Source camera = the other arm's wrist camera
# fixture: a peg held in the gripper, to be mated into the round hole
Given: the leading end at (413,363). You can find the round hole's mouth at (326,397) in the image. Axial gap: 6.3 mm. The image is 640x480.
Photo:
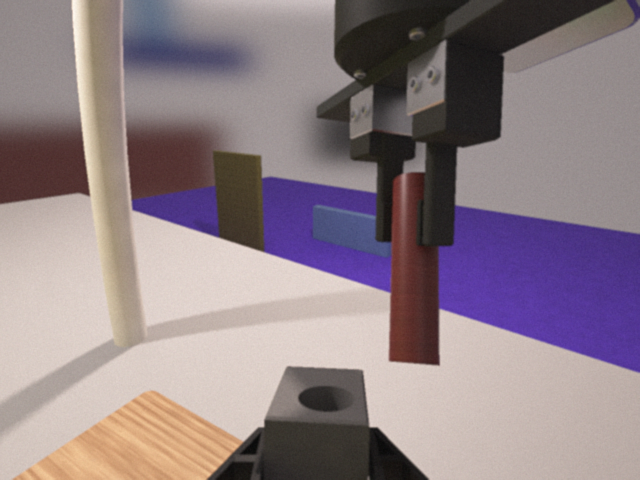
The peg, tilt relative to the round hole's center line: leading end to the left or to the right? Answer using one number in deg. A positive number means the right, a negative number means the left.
-0.9

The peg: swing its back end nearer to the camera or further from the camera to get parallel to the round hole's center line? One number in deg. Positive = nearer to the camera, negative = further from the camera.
20.0

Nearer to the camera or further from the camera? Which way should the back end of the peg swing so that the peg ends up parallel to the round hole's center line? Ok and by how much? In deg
20.0° nearer

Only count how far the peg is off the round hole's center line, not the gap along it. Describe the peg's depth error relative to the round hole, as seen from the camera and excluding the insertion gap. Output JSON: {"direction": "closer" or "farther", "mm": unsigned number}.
{"direction": "farther", "mm": 16.1}

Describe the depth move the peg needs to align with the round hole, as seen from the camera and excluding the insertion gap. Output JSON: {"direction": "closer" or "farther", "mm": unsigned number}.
{"direction": "closer", "mm": 16.1}

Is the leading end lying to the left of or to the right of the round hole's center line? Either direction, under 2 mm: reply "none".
right

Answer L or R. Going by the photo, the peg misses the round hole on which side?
R
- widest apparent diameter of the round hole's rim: 57 px
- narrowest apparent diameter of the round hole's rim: 26 px
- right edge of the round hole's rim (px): (354,400)
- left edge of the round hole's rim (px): (298,395)
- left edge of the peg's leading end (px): (388,361)
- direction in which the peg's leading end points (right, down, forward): [-0.08, 0.95, -0.29]
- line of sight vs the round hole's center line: 65.0°
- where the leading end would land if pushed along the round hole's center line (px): (413,382)
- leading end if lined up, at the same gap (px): (326,376)
